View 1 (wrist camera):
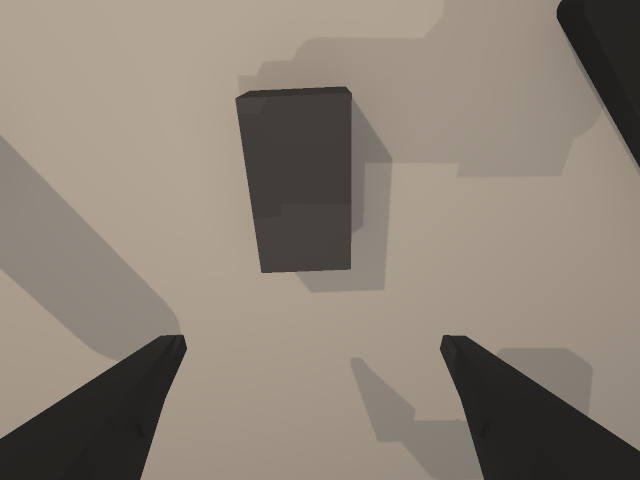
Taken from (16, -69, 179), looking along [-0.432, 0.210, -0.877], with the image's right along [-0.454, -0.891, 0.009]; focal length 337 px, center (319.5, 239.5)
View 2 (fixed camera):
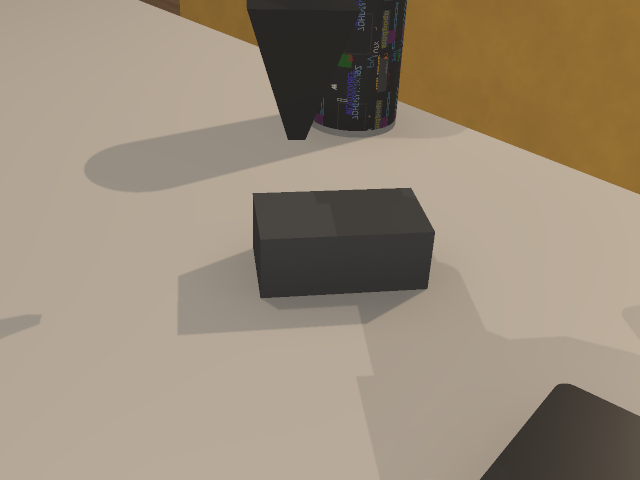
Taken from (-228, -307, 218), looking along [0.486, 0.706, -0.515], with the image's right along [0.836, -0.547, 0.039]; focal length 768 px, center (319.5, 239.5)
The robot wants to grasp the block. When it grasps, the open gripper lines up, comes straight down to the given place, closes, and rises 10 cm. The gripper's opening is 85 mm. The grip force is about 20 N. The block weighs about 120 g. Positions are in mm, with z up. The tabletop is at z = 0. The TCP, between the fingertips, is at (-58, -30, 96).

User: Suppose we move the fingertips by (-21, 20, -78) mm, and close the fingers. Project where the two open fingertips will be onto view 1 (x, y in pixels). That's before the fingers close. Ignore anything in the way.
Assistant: (226, 275) and (373, 276)

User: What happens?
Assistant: The fingers miss it, and close on air.
